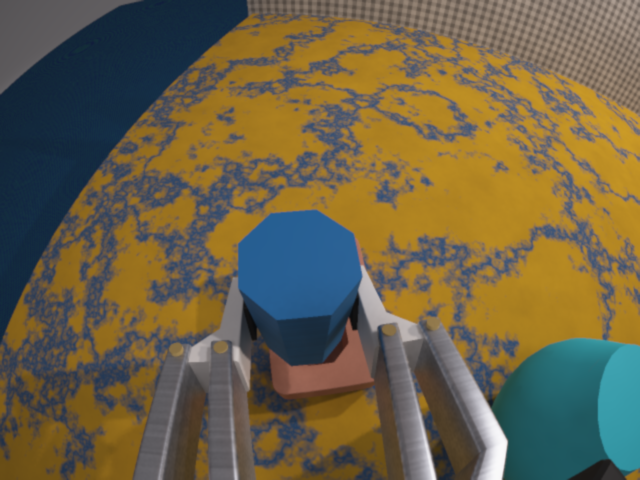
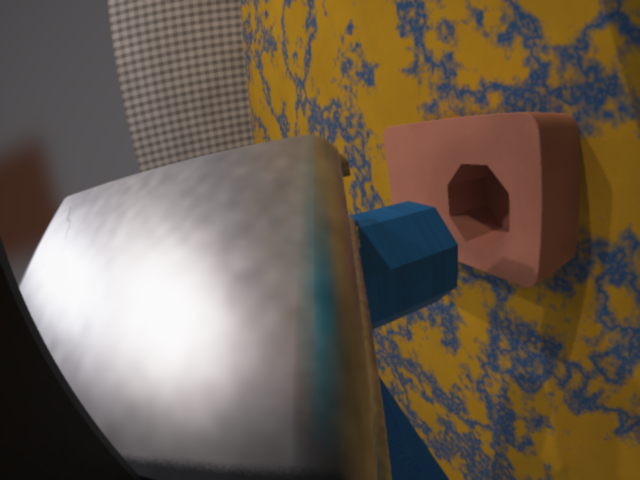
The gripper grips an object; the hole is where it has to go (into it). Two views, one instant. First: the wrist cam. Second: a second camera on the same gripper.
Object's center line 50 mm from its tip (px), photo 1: (300, 292)
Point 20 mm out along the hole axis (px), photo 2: (446, 215)
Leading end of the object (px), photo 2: (423, 251)
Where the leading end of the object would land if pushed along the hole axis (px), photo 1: (304, 347)

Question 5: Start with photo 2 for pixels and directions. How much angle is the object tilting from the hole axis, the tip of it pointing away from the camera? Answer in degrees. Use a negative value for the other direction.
1

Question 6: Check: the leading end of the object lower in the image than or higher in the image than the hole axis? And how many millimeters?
Lower, 10.8 mm
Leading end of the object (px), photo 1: (302, 329)
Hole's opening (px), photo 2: (476, 206)
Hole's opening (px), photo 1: (317, 335)
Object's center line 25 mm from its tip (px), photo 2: (368, 270)
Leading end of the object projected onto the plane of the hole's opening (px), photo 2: (488, 227)

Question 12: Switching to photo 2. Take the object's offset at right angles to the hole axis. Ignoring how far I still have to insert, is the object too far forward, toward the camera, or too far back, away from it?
It's too far forward.
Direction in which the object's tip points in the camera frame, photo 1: [-0.03, 0.54, 0.84]

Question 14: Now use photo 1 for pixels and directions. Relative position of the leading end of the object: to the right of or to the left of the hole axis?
Left

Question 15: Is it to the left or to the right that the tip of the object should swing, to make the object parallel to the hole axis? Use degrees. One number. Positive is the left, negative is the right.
-1
